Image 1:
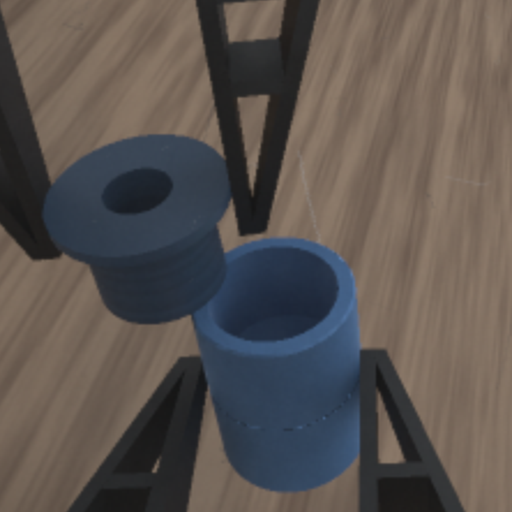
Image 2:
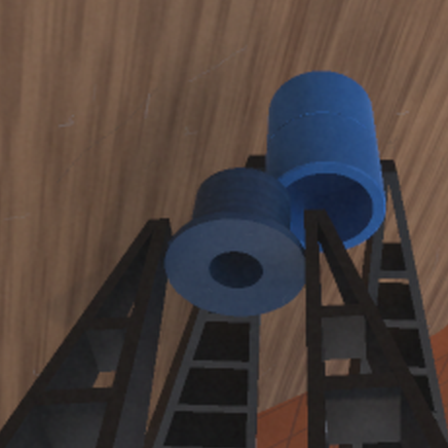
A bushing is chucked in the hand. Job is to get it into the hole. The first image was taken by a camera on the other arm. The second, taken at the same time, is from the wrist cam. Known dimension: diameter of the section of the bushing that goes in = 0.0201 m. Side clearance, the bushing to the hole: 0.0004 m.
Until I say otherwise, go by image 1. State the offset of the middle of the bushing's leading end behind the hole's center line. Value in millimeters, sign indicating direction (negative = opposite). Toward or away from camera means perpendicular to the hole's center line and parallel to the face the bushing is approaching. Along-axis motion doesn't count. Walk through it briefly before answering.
Image 1: leading end at [163, 275], hole at [272, 291]
Image 2: leading end at [243, 204], hole at [324, 210]
Let g be the gap along the axis, d the offset away from image 1's camera, and s the offset to the right in image 1
s ≈ -16.0 mm
In image 1 it looks 5.4 mm out along the axis: 0.71 g + 0.7 d + 0.06 s = 5.4
In image 2 it looks -2.0 mm out along the axis: 0.68 g - 0.72 d - 0.12 s = -2.0
Solving: g = 1.9 mm, d = 7.2 mm
So: 7.2

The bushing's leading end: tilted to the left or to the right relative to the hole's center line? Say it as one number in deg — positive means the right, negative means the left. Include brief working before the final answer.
Leading end at [163, 275]
10 mm back along its center line: [149, 229]
If it were straight, that would be at [151, 228]
The difference has a component of 1.9 px to the left
At about 6.78 px/mm, that's 1.9 / 6.78 = 0.3 mm
Its rear end leans asin(0.3 / 10) = 2° that way, so its leading end points to the right
So: 2

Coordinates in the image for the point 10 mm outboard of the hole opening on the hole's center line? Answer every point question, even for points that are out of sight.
[265, 244]

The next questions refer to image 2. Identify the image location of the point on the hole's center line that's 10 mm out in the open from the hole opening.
[326, 244]

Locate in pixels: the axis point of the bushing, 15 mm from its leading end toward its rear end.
[237, 258]

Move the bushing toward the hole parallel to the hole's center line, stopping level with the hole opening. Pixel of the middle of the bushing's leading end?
[243, 197]

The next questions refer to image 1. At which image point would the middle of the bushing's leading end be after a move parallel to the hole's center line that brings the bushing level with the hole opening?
[166, 284]
